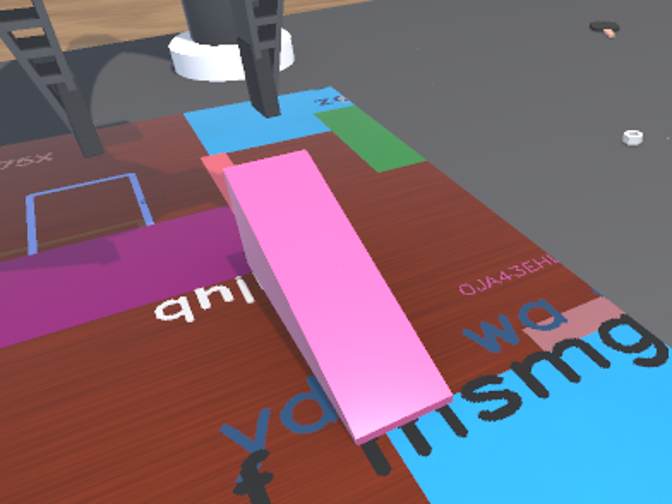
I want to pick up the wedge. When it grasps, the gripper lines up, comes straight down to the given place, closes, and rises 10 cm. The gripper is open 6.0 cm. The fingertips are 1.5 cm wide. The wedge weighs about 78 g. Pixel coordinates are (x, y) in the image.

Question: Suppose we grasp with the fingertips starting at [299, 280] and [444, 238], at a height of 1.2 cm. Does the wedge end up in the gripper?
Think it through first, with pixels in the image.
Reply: Way in: a finger hits the wedge at [266, 228].
Answer: No.
